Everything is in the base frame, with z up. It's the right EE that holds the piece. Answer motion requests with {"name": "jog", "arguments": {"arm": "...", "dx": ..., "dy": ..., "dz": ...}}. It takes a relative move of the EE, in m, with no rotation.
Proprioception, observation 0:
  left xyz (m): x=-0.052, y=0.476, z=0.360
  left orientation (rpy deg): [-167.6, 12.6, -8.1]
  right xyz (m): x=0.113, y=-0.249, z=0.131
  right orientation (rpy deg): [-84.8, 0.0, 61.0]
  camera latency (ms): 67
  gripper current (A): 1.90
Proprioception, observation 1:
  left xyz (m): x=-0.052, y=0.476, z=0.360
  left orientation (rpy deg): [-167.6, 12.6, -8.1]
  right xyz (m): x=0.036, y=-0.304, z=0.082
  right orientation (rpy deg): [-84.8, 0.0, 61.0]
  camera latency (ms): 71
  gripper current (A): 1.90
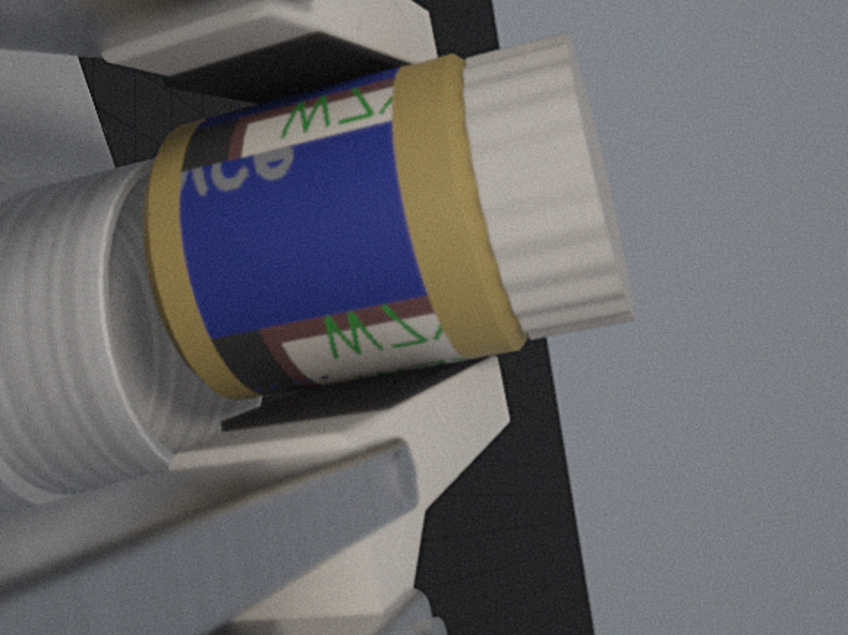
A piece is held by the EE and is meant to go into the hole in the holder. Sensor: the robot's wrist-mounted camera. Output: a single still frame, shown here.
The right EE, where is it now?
x=0.036, y=-0.304, z=0.082
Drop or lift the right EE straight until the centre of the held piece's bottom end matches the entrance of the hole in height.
{"name": "jog", "arguments": {"arm": "right", "dx": 0.000, "dy": 0.000, "dz": -0.004}}
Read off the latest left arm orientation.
[-167.6, 12.6, -8.1]
